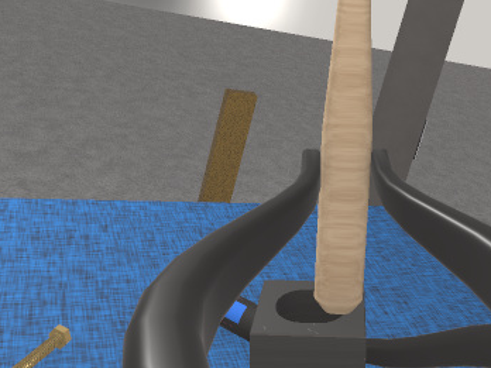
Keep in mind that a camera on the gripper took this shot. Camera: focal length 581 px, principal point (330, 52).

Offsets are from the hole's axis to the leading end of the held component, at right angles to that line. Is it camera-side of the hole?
Yes.
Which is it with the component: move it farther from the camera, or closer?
Move it farther from the camera, 4.0 mm.
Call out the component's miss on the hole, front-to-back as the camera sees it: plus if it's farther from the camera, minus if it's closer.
-4.0 mm
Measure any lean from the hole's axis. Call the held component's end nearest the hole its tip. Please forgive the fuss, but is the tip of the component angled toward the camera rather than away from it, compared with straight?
Yes
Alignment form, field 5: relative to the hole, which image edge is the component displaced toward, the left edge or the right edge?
Right edge
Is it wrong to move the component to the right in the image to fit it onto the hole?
Yes
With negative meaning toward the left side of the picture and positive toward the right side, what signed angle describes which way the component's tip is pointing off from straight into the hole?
-2.4°
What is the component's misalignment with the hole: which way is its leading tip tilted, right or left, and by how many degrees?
Left, 2.4 degrees
